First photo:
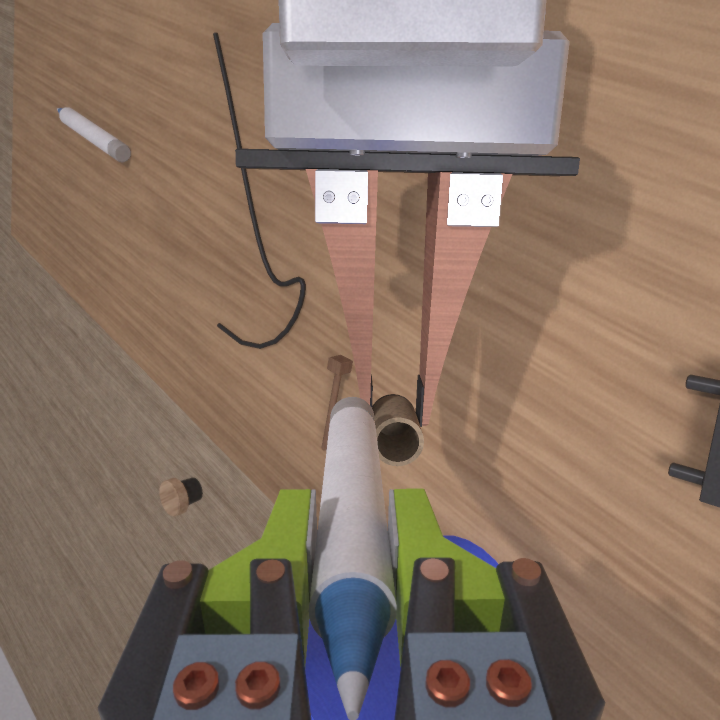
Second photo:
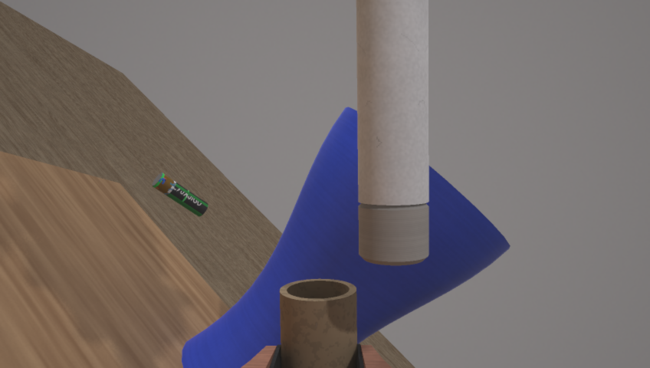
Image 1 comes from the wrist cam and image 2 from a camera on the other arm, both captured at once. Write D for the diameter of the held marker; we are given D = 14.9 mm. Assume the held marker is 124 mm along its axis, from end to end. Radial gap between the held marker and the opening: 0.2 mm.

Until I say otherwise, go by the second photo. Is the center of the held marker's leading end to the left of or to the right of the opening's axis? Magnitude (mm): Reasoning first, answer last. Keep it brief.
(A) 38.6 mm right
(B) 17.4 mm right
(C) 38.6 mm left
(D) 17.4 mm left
Leading end at (393, 258), opening at (318, 289)
Gap along the axis ≈ 10.4 mm
Pushed straight in, it lands at (393, 305)
Its miss has a component of 75.2 px to the right
Scale that way ≈ 4.33 px/mm
Offset = 75.2 / 4.33 = 17.4 mm
Answer: B
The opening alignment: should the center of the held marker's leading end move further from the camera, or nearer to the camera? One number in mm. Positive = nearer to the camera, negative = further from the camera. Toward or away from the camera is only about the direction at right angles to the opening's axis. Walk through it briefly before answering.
The second photo: leading end at (393, 258), opening at (318, 289)
The first photo: leading end at (352, 416), opening at (398, 442)
Let g be the gap along the axis, d the offset away from the second photo's camera, and s the offset to the right in the second photo
s ≈ 17.4 mm
In the second photo it looks 6.2 mm out along the axis: 0.96 g + 0.28 d - 0.02 s = 6.2
In the first photo it looks -11.5 mm out along the axis: 0.37 g + 0.9 d - 0.25 s = -11.5
Solving: g = 10.4 mm, d = -12.2 mm
Answer: -12.2
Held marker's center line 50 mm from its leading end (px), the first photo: (352, 479)
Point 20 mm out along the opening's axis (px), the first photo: (402, 464)
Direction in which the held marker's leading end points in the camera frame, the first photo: [-0.01, -0.23, 0.97]
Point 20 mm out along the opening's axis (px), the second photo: (316, 208)
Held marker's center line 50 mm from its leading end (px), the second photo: (392, 22)
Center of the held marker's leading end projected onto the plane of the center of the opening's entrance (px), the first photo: (352, 407)
